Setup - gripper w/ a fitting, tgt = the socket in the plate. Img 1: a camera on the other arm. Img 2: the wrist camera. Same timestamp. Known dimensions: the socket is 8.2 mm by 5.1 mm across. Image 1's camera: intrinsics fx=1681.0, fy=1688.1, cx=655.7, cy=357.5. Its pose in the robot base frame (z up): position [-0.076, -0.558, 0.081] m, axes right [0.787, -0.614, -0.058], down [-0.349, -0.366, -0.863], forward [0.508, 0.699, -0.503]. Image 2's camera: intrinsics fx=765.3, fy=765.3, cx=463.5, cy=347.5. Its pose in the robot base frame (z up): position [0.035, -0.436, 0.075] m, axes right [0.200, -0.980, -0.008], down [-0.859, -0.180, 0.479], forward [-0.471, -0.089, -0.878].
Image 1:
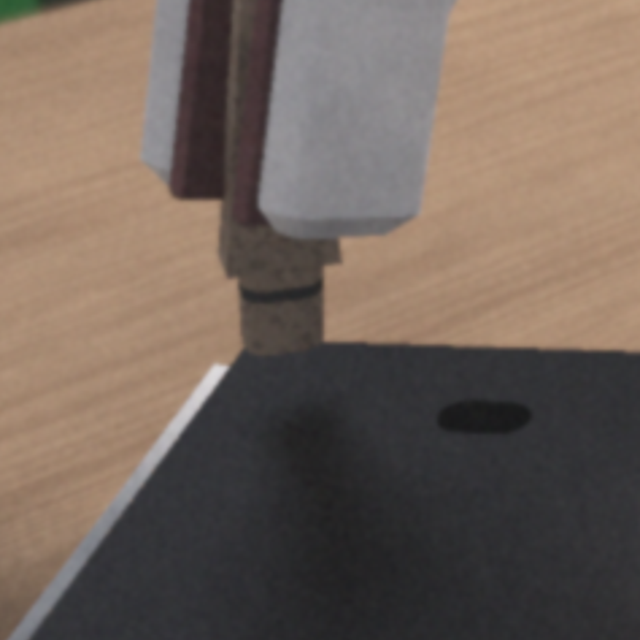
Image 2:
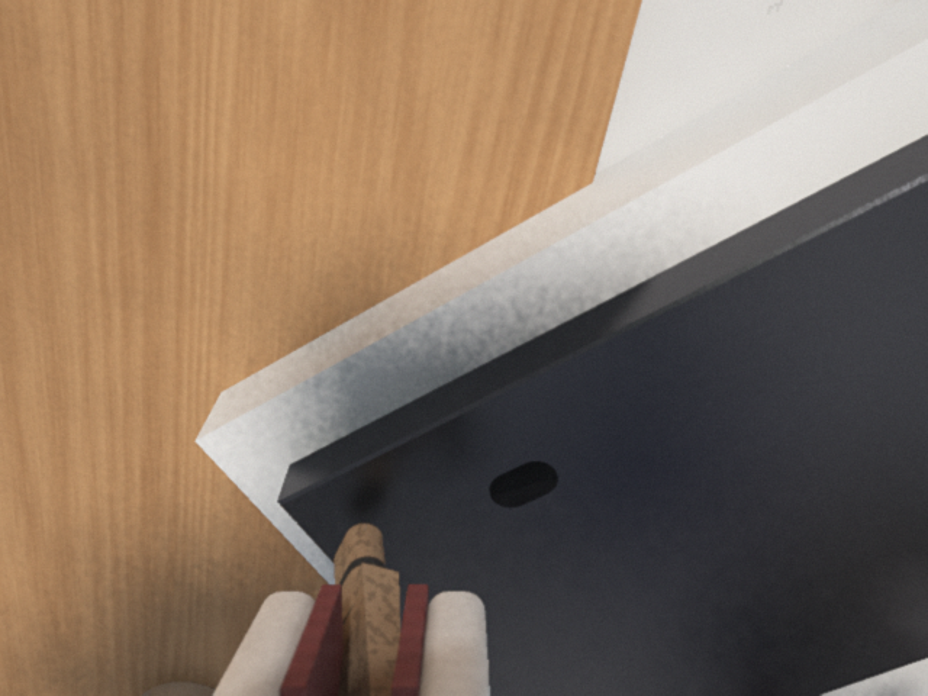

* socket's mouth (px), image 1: (483, 416)
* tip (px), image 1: (283, 340)
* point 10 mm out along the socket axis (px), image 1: (470, 312)
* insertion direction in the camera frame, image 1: [0.06, 0.86, 0.50]
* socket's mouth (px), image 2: (523, 484)
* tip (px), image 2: (357, 547)
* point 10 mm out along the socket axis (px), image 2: (529, 547)
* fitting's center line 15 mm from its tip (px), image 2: (365, 654)
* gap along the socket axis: 4.1 mm
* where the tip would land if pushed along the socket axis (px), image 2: (362, 522)
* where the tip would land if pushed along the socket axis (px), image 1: (291, 380)
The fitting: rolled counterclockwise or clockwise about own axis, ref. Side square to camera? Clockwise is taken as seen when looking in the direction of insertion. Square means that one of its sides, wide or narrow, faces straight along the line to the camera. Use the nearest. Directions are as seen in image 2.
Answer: clockwise
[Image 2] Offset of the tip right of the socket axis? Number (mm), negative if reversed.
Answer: -18.1
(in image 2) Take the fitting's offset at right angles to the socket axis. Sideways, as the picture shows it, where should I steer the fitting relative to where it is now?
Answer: Further right
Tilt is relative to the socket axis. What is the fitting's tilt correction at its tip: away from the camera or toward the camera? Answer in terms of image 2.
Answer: The tip needs 2° toward the camera.
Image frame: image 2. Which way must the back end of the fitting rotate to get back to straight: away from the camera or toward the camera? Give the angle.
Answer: Away from the camera, 2°
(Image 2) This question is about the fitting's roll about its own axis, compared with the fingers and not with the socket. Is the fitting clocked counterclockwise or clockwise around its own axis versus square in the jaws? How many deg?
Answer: clockwise, 26°
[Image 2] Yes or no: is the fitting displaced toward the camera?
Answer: No
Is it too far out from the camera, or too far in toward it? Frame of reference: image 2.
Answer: Too far out from the camera, 6.7 mm.
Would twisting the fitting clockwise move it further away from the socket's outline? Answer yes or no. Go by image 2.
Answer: No
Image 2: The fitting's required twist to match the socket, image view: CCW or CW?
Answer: CW
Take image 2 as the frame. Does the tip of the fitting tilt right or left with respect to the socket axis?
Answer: left
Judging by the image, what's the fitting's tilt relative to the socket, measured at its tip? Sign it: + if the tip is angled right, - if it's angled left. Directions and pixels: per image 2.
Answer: -10°
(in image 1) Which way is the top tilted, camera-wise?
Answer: Toward the camera.
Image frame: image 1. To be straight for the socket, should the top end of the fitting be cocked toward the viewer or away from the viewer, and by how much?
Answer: Away from the viewer, 7°
